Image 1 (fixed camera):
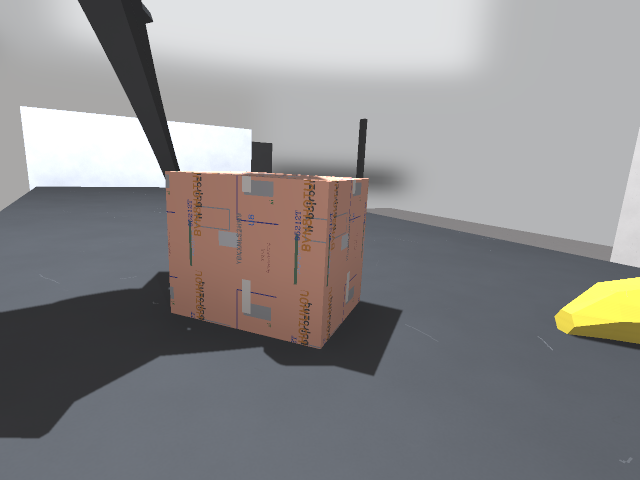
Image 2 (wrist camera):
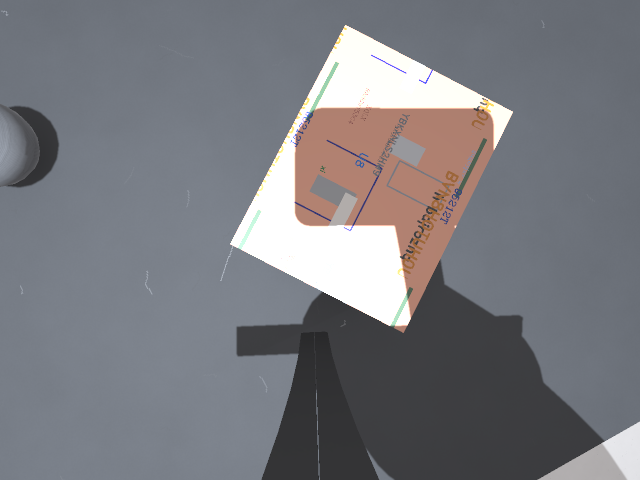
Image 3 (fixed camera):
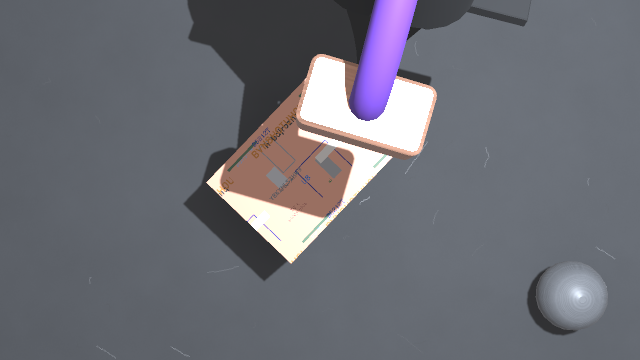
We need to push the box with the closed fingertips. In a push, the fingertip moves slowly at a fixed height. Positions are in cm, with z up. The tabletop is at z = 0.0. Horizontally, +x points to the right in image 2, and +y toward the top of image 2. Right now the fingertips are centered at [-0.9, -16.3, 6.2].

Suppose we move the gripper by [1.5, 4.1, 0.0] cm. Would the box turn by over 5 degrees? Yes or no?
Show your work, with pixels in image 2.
The push goes from [314, 338] to [358, 217].
In image 2, it goes mostly up.
The center of mass is at [358, 195]. Projected to the push's height, it's at [369, 181].
The push's line passes through the center of mass.
Pushing up, through the center of mass, slides it with almost no turn.
Answer: No
